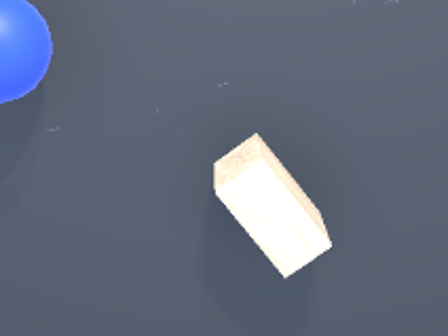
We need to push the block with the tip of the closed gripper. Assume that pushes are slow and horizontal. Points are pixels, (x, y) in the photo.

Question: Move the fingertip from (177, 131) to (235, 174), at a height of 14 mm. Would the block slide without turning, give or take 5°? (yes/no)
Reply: yes
